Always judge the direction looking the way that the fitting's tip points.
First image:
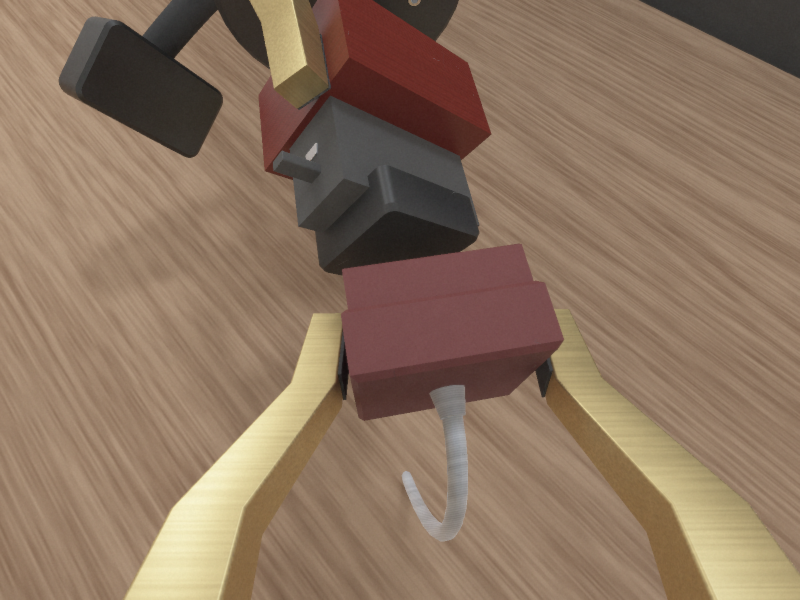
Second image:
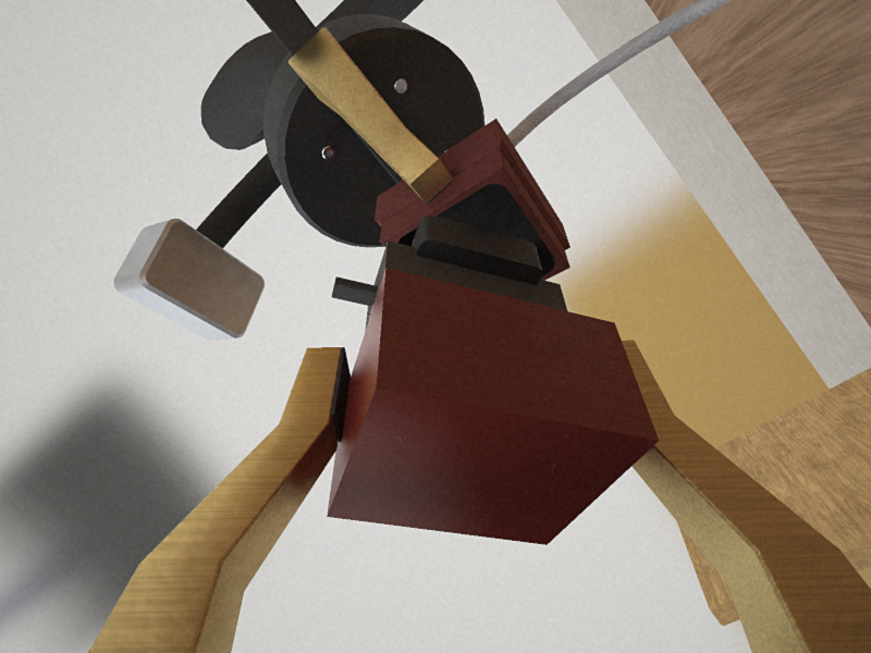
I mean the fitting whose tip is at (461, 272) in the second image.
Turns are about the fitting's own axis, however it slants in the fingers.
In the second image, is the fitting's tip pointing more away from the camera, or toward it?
Away

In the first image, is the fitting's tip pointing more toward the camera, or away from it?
Toward

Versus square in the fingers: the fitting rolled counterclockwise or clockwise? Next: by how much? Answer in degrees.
Clockwise, 19 degrees
